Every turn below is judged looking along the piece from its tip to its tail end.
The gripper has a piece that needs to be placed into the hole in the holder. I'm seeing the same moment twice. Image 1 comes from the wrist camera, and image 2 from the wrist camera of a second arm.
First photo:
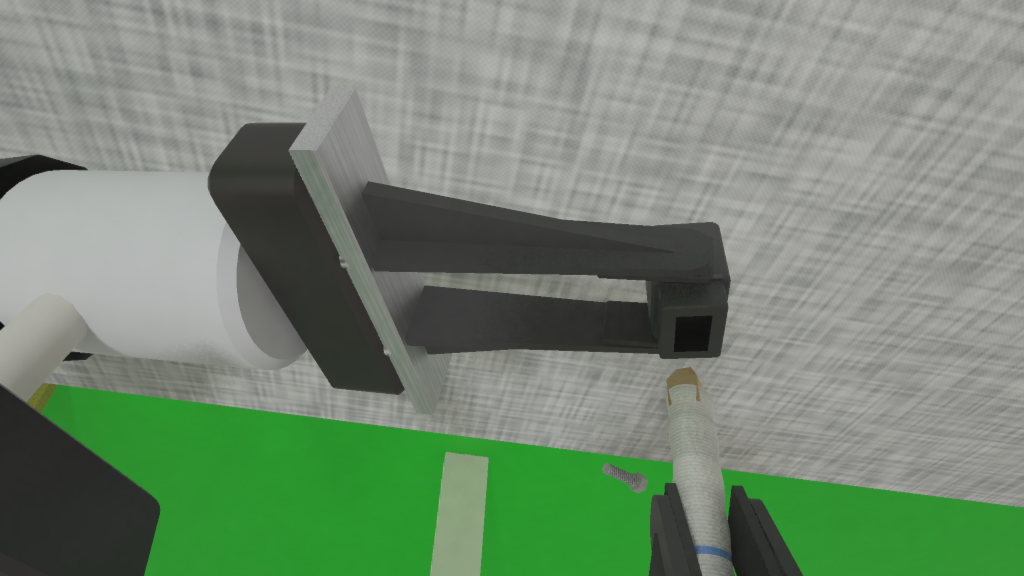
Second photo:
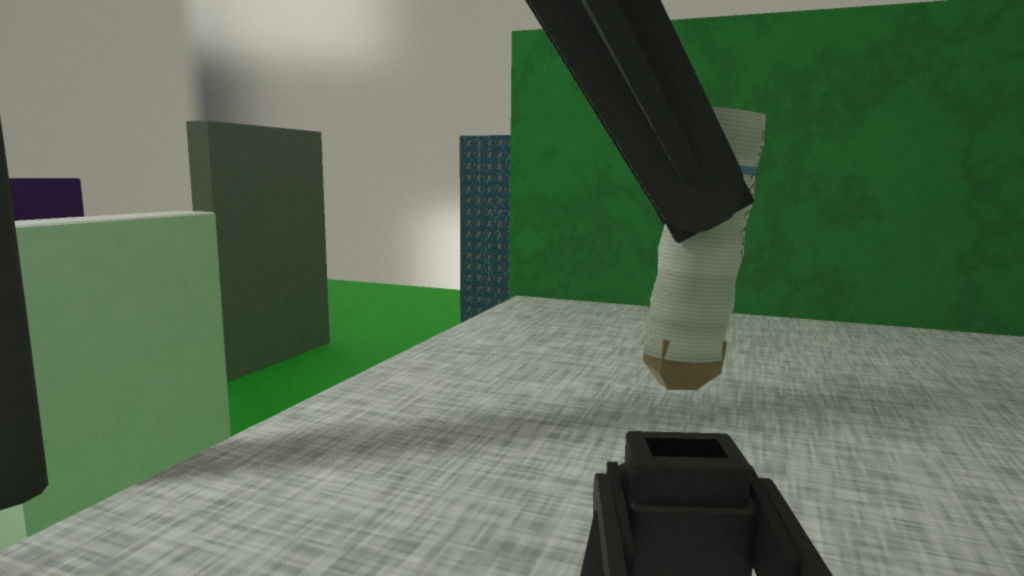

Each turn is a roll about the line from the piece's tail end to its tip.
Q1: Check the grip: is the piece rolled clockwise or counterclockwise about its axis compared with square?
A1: clockwise

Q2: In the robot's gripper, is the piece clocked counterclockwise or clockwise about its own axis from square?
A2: clockwise
